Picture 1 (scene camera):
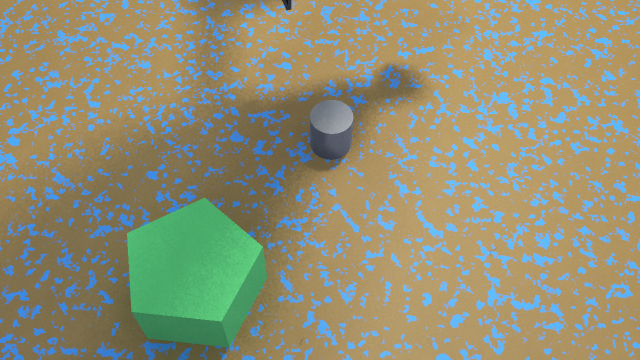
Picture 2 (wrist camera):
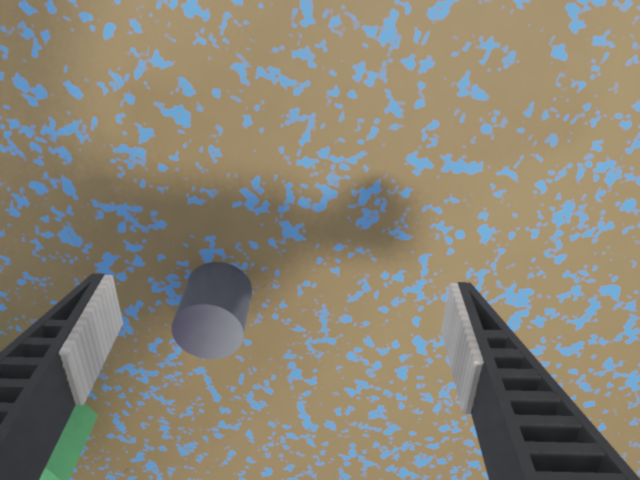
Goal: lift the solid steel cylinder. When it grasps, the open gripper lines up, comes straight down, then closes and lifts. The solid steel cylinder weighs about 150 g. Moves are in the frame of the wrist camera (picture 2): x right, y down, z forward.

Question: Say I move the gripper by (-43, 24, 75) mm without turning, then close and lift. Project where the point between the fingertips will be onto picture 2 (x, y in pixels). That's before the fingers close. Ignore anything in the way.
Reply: (186, 341)

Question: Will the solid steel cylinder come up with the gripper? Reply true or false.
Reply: false

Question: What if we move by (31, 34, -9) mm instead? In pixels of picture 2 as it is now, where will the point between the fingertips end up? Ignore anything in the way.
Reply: (402, 444)

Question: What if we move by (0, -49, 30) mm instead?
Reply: (288, 140)
